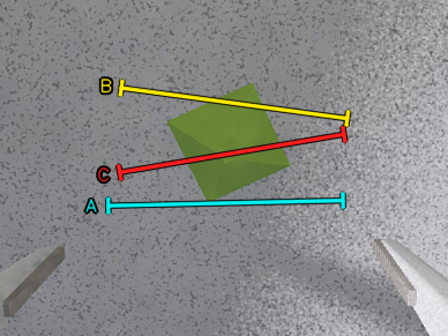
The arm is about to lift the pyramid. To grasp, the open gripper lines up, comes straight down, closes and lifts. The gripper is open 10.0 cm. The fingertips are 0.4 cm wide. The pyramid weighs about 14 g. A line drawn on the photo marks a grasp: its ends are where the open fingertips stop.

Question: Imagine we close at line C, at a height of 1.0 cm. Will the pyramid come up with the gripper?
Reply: No.
